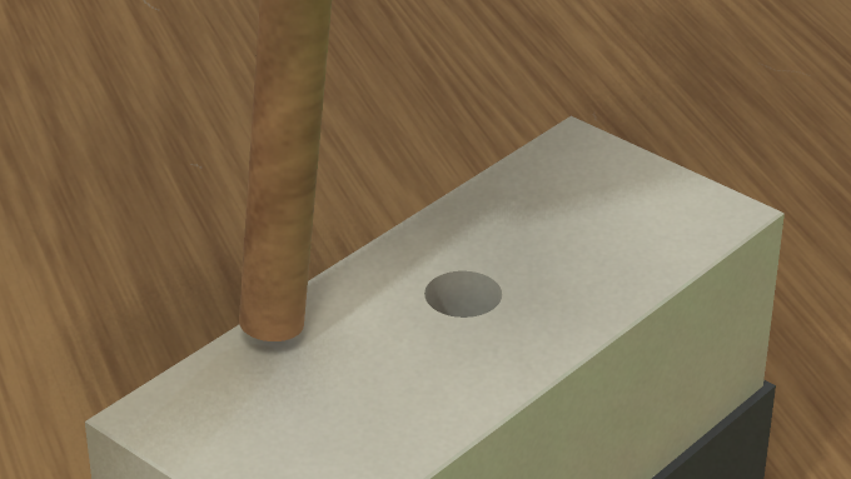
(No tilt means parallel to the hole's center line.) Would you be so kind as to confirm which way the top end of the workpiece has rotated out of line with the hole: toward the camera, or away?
Away
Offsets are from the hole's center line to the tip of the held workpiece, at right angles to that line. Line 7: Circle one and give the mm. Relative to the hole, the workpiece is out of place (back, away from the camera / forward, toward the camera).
Forward, toward the camera, 8.6 mm
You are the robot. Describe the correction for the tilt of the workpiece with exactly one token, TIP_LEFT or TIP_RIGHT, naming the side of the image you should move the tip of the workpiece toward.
TIP_RIGHT
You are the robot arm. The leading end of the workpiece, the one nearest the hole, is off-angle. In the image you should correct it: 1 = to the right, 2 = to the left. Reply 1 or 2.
1
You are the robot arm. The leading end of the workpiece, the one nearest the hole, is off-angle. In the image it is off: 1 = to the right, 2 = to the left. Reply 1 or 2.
2
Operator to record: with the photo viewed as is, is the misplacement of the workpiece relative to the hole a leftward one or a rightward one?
Leftward
